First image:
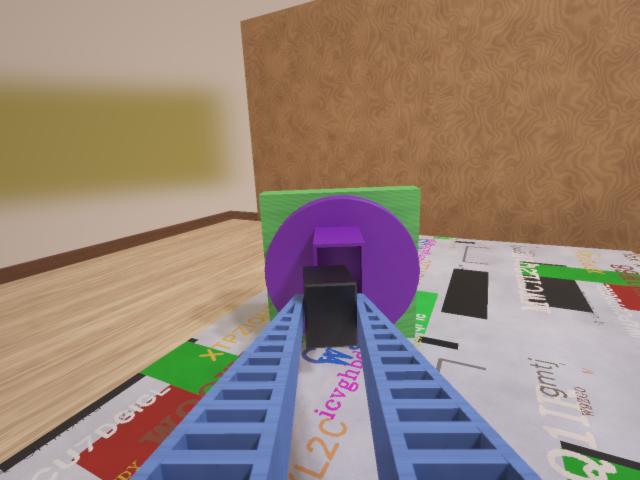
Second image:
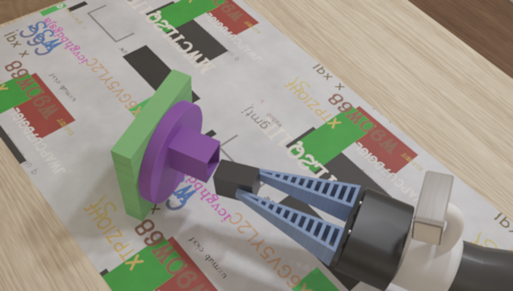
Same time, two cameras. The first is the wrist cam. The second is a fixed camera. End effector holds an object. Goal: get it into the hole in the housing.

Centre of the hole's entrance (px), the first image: (339, 273)
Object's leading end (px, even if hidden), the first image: (324, 291)
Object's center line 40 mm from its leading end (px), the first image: (331, 315)
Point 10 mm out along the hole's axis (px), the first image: (340, 279)
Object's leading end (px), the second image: (218, 176)
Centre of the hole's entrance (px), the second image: (213, 162)
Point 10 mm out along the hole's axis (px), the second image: (222, 166)
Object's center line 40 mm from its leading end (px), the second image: (255, 186)
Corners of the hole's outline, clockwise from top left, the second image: (219, 143), (218, 162), (207, 181), (207, 163)
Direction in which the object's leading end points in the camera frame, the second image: [-0.94, -0.22, 0.24]
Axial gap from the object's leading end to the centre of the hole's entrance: 10 mm
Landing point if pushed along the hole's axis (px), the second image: (209, 172)
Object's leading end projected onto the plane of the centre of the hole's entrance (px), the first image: (324, 284)

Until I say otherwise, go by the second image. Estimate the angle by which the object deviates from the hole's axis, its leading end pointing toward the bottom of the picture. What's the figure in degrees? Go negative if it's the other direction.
8

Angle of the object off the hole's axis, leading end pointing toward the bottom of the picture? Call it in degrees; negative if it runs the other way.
8

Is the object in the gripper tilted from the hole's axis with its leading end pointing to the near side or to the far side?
Far side

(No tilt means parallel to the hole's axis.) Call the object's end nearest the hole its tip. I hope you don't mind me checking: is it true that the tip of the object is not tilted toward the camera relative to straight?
Yes
